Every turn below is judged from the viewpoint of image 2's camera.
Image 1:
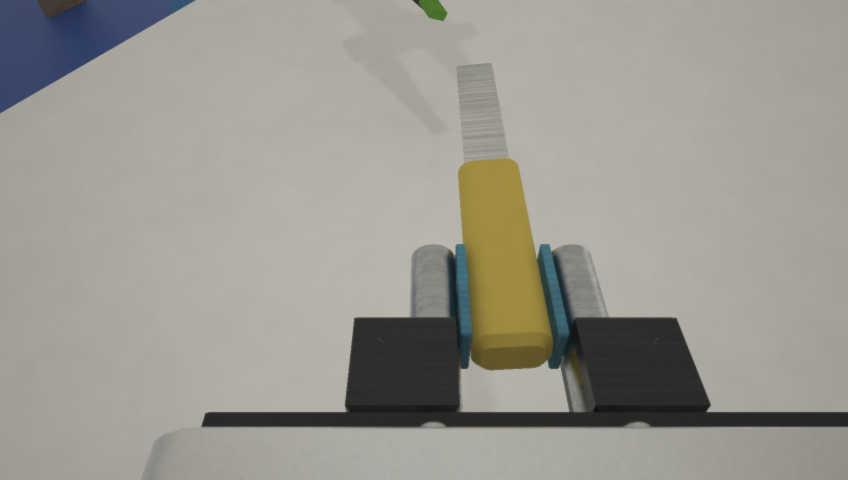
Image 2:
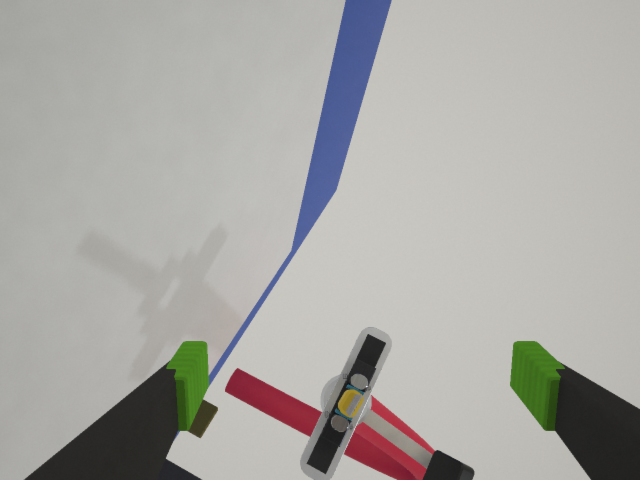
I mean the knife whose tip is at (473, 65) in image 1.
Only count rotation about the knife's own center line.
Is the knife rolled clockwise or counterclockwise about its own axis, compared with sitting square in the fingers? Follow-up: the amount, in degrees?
Clockwise, 6°
